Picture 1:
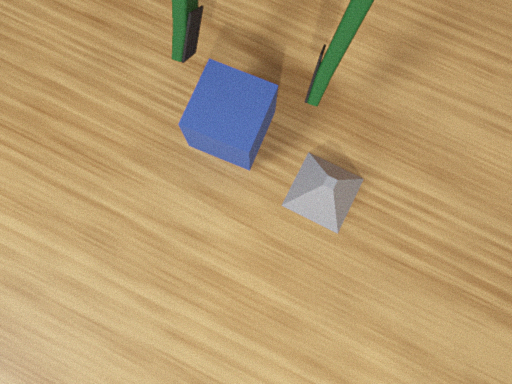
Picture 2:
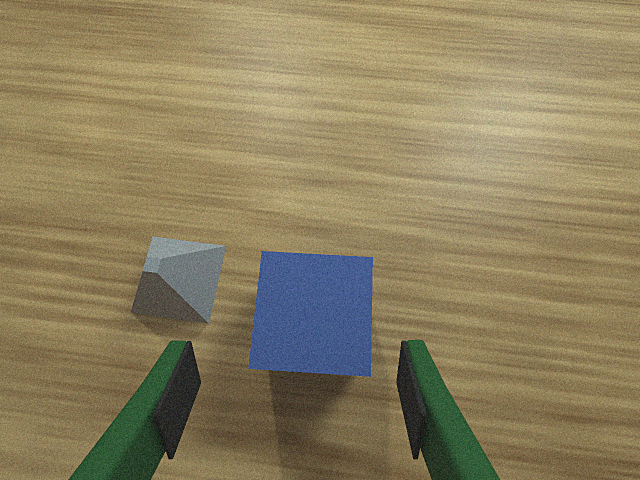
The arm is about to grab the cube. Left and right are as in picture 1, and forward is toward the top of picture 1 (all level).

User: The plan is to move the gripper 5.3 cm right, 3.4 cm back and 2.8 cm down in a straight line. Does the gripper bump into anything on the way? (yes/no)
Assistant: yes
